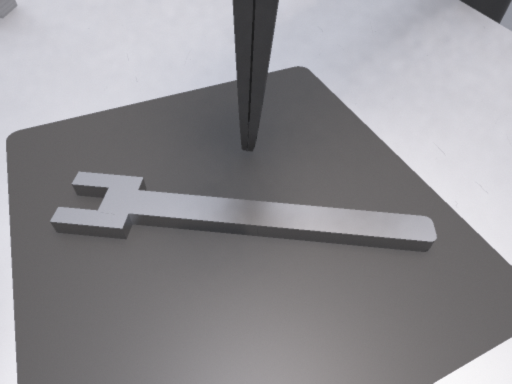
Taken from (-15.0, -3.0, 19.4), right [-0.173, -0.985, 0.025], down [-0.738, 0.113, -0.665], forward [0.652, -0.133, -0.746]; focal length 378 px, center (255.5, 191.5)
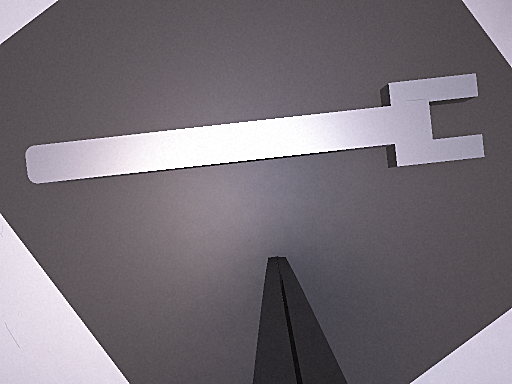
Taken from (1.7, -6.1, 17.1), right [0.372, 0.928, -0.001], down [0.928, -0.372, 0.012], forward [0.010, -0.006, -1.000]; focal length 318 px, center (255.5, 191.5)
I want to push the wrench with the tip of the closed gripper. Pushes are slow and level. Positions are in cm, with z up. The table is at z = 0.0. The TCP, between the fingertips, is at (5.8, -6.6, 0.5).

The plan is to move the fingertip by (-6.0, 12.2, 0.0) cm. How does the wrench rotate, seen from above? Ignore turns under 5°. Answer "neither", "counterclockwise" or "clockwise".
counterclockwise
